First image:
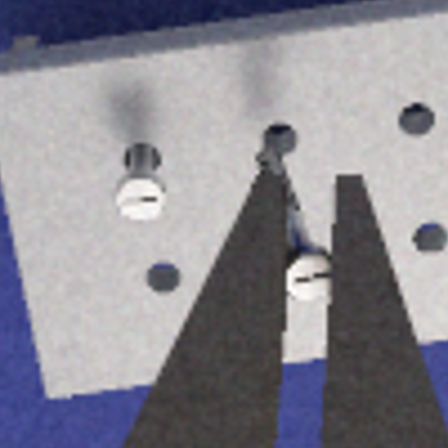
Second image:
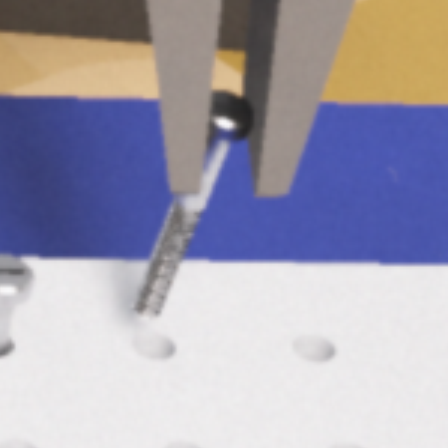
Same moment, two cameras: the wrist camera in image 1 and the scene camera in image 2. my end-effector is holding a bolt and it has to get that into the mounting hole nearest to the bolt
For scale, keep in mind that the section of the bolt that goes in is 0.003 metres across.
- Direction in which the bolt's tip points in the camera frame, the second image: [-0.23, 0.75, 0.63]
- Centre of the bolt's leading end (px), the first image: (268,157)
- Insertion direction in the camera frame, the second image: [-0.10, 0.77, 0.64]

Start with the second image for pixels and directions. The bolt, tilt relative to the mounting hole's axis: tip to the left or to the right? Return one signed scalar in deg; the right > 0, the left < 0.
-8

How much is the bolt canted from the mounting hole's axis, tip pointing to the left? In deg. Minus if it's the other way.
8
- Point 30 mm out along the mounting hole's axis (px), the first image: (292,283)
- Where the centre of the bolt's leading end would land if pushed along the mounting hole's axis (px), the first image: (266,139)
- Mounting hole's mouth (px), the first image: (279,139)
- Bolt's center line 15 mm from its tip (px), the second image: (193,191)
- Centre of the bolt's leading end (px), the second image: (146,309)
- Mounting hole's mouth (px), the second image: (154,345)
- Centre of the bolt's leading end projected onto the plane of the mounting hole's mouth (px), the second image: (138,343)
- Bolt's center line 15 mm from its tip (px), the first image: (292,226)
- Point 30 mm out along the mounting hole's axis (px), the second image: (209,99)

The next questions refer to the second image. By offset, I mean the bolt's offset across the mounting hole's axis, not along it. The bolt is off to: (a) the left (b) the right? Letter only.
a

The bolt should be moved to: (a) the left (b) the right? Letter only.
b

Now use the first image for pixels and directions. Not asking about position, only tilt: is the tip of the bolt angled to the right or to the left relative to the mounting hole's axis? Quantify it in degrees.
8° left

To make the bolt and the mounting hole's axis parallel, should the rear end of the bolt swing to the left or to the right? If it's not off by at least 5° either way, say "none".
Left
